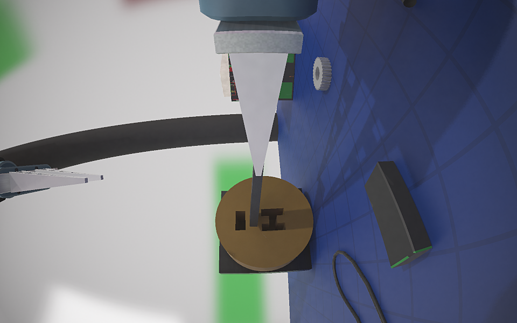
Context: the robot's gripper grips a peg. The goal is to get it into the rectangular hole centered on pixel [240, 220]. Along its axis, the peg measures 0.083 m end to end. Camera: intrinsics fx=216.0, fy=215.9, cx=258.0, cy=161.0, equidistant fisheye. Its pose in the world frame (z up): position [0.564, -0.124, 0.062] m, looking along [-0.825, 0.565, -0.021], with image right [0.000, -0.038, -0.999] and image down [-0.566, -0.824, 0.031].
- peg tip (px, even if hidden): (253, 220)
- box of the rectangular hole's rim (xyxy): [235, 210, 245, 230]
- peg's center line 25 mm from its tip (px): (254, 202)
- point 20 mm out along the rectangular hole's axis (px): (238, 213)
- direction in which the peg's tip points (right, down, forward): [-0.07, 0.84, 0.54]
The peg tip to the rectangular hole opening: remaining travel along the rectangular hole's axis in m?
Unclear from this far: roughly 0.0010 to 0.0240 m. A closer look would help.
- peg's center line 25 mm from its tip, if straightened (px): (252, 211)
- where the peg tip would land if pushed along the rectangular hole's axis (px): (253, 221)
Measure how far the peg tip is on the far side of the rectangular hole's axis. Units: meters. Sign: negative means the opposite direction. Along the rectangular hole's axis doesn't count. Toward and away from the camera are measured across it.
-0.0029
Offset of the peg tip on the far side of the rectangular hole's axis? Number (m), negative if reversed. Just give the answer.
-0.0029
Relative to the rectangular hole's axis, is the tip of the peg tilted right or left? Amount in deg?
8 degrees left
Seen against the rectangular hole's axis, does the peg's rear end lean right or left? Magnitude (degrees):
8 degrees right
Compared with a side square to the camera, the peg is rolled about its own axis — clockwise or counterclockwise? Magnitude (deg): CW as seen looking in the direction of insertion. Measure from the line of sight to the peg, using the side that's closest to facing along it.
4 degrees counterclockwise
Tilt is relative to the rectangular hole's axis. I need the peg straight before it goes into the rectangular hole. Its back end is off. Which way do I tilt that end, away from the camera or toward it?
Toward the camera.
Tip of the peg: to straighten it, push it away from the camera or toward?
Away
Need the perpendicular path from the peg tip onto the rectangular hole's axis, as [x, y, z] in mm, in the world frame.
[0.0, 1.2, 13.5]
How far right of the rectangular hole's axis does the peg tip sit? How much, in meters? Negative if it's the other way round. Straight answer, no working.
+0.0133
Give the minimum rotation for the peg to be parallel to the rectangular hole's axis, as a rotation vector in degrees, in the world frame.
[0, -5, -23]
